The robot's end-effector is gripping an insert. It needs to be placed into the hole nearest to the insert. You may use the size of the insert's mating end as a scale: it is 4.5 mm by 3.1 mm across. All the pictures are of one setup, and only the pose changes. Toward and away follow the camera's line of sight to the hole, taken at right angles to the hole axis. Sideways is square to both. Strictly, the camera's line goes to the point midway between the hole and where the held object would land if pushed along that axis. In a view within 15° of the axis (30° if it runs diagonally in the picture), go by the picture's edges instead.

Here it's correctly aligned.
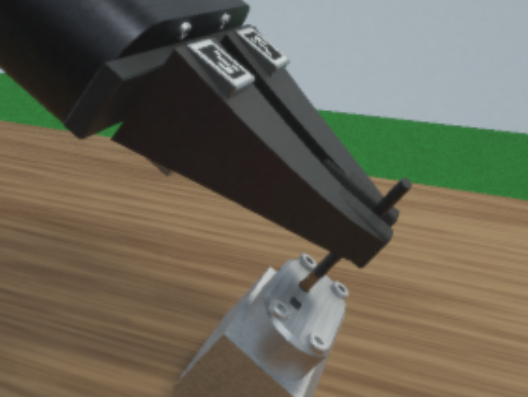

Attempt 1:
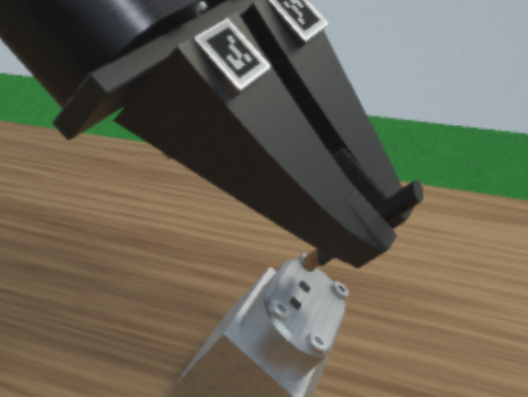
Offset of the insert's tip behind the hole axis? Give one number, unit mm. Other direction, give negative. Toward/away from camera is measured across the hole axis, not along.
1.2

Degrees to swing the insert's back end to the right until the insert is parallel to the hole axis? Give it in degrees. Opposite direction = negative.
-10

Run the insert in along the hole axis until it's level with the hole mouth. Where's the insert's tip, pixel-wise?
[295, 275]

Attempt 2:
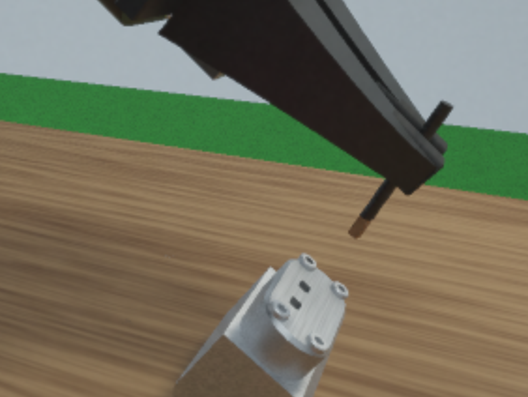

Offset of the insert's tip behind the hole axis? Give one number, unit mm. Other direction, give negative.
-2.6

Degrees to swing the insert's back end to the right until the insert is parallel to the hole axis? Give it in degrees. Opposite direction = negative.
8

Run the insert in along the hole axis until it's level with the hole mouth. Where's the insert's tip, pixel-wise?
[301, 288]

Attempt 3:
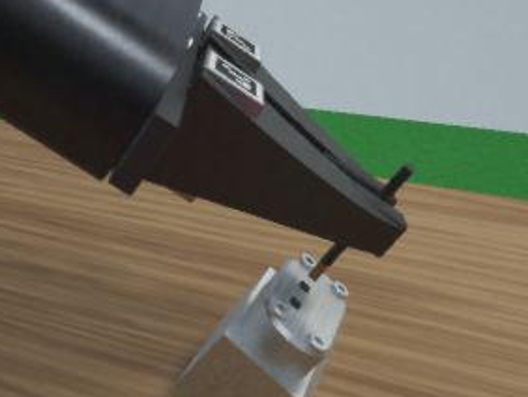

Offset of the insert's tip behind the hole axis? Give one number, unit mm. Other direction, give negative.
2.9

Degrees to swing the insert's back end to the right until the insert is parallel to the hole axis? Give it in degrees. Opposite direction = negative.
3

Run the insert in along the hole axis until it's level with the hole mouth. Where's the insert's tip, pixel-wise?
[306, 283]

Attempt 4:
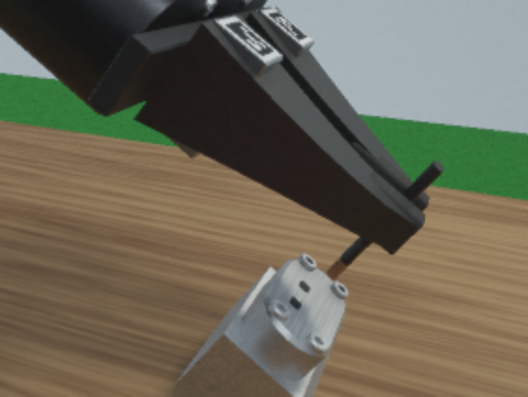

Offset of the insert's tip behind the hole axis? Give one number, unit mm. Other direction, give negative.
-2.5

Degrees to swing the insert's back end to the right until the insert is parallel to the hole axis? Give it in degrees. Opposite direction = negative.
0

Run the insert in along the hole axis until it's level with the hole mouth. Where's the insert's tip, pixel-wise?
[309, 296]

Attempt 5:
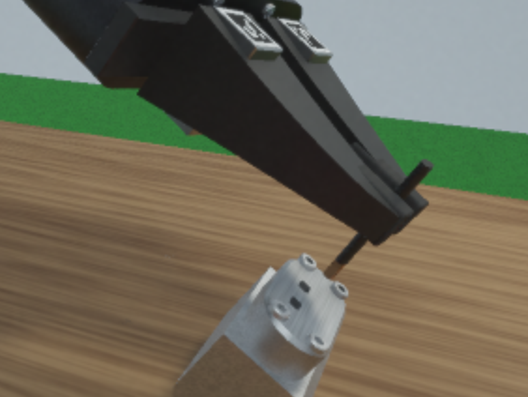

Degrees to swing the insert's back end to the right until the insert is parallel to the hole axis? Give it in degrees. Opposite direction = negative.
3

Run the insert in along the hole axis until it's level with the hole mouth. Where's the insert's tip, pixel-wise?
[311, 292]

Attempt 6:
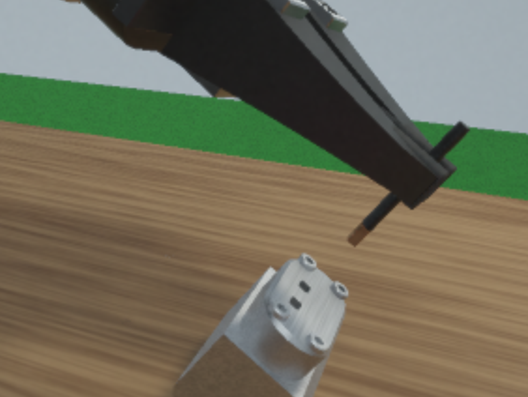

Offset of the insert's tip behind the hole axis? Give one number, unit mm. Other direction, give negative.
-3.0

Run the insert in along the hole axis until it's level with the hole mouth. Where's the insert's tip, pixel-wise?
[302, 291]

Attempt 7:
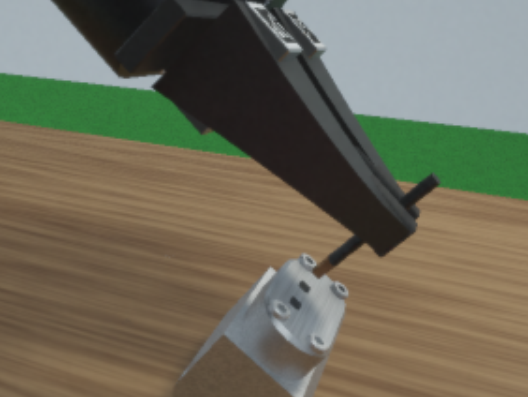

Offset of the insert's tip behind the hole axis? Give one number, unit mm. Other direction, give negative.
-1.8

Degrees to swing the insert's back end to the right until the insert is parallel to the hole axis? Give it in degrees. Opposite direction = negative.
-7

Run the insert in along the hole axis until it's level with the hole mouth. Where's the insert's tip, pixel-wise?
[302, 287]
